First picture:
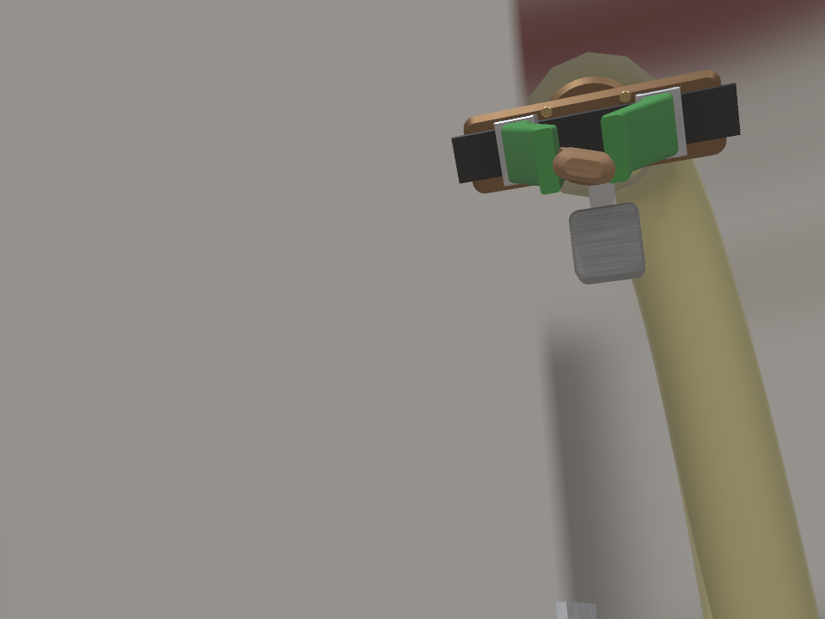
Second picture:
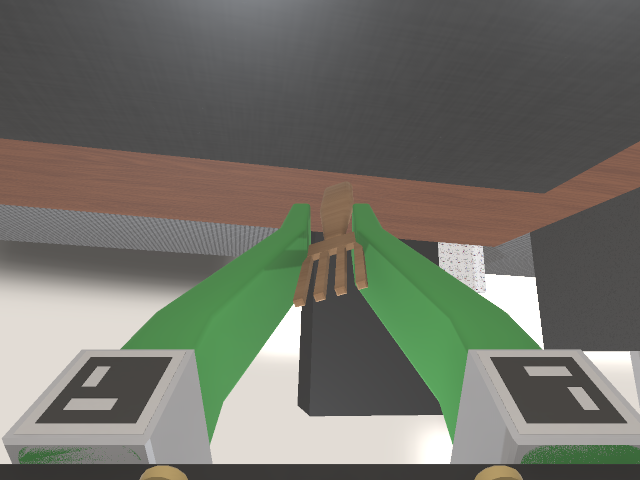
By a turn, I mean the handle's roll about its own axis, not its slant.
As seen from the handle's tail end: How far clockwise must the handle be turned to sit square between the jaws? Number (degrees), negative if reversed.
19
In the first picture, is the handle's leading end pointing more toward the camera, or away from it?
Toward
